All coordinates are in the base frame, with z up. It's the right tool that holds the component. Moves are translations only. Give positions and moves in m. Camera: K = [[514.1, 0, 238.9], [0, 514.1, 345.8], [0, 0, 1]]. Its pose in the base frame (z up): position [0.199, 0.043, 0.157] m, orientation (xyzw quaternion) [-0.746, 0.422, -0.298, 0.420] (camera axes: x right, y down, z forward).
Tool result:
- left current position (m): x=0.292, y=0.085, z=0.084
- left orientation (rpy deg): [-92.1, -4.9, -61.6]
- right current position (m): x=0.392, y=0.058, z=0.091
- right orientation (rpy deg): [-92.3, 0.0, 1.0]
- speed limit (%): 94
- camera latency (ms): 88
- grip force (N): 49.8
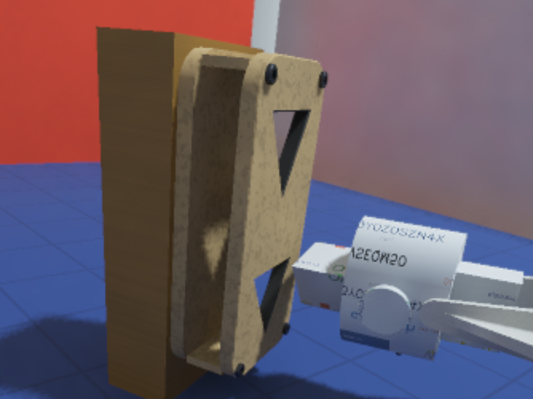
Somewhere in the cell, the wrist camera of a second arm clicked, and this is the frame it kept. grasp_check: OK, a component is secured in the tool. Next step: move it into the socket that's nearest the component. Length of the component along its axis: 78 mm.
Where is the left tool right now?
x=0.292, y=0.085, z=0.084
